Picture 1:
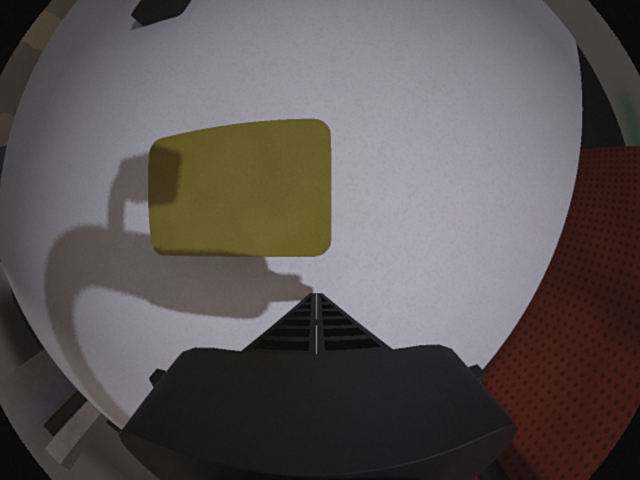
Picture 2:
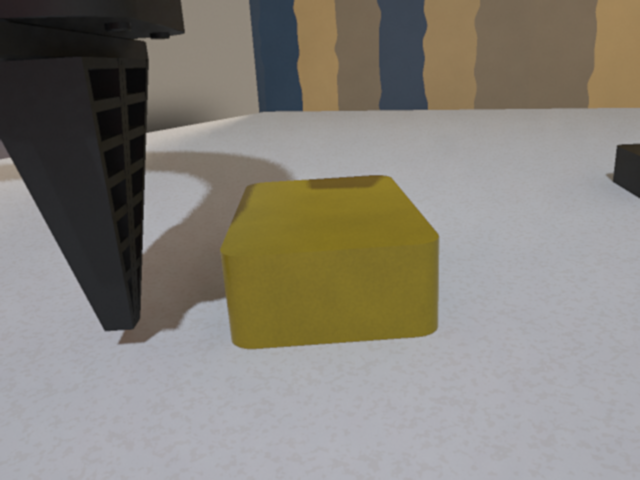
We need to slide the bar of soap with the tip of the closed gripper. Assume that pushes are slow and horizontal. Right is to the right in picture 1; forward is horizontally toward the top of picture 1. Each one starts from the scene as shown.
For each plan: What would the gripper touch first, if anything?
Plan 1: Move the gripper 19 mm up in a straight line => Nothing
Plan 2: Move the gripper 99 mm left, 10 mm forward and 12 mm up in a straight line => Nothing
